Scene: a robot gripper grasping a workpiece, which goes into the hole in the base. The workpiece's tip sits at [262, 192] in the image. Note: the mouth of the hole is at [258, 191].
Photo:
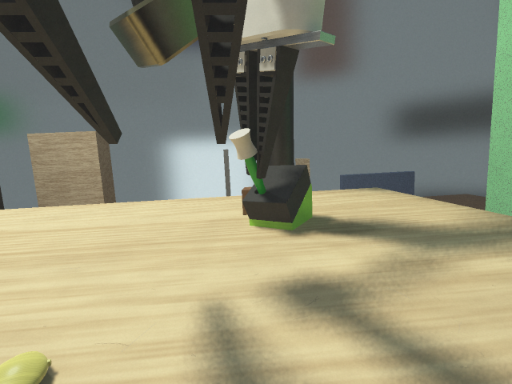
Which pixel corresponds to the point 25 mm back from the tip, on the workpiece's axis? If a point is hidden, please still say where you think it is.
[254, 172]

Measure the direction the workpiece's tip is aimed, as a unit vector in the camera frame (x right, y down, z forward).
[0.33, 0.79, 0.51]

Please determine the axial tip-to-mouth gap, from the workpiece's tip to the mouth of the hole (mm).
0.3

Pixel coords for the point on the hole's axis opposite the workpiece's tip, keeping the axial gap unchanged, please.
[258, 190]

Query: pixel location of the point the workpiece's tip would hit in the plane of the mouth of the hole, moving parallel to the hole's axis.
[262, 192]

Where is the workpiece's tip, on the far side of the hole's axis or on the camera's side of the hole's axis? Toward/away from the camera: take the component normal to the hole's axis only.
camera's side

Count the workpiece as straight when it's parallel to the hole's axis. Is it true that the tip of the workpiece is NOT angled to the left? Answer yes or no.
yes

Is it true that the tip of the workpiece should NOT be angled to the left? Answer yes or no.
no
